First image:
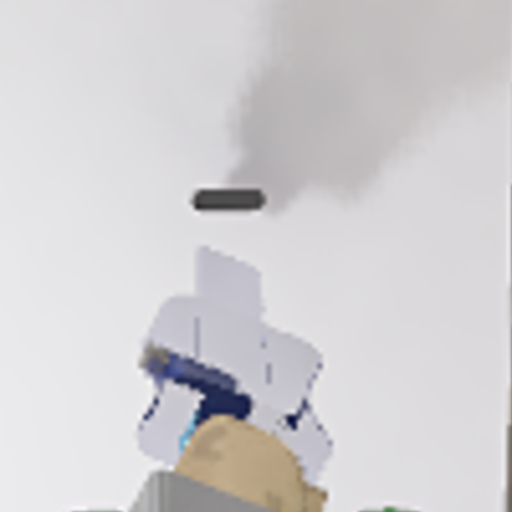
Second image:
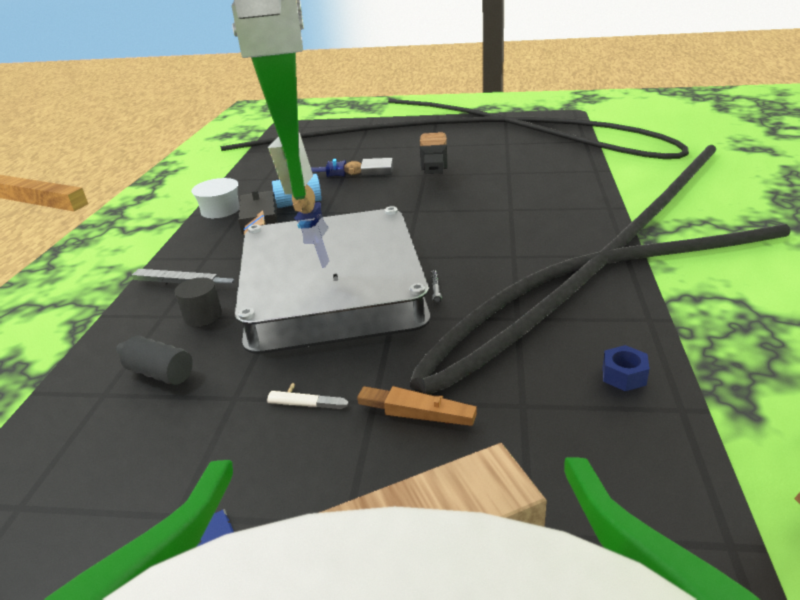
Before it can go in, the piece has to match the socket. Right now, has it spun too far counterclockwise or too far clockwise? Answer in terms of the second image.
clockwise
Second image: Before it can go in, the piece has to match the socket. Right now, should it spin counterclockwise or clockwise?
counterclockwise
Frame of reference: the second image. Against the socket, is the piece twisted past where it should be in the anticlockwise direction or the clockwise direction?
clockwise
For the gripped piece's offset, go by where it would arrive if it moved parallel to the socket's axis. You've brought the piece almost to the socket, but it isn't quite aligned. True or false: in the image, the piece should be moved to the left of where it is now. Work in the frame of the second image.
False
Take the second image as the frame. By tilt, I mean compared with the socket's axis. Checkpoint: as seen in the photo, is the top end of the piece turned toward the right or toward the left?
left
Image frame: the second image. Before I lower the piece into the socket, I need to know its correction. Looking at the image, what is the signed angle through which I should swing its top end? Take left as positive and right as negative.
-8°
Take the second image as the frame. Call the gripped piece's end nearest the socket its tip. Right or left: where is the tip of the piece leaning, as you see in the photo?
right
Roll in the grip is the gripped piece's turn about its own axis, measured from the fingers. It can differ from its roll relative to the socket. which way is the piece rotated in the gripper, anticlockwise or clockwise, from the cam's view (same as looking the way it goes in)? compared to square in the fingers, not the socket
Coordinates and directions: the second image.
clockwise
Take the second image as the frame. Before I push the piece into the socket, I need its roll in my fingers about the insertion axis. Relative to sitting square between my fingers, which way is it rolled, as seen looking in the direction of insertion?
Clockwise
